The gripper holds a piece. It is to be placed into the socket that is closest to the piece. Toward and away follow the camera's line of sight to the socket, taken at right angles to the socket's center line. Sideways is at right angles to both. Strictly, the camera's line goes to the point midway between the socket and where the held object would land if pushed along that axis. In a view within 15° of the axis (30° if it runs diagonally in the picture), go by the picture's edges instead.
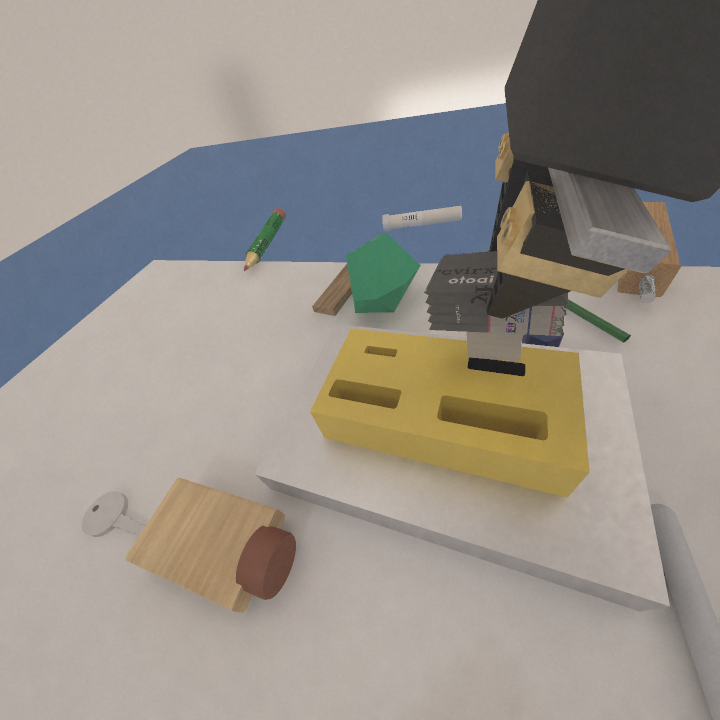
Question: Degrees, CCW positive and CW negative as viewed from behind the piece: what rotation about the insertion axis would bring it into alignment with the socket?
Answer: 3°
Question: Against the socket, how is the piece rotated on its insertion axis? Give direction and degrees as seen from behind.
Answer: Clockwise 3°
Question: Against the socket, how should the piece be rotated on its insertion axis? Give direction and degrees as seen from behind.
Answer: Anticlockwise 3°
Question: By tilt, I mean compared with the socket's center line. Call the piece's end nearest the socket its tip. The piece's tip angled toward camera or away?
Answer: toward
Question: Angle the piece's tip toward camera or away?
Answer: away
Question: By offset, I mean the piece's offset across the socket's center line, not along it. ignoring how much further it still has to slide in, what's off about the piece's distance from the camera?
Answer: it's too far
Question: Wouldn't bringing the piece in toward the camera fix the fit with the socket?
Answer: Yes
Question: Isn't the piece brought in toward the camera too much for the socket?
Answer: No
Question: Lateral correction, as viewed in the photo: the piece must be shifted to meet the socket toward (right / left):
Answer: Right
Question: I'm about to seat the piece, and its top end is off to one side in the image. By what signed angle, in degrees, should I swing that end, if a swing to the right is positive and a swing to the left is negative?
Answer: 7°
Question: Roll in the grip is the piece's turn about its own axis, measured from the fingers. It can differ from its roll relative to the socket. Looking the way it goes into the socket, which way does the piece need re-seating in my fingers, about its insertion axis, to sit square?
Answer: Counterclockwise
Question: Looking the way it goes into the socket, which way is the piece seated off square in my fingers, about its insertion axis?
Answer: Clockwise
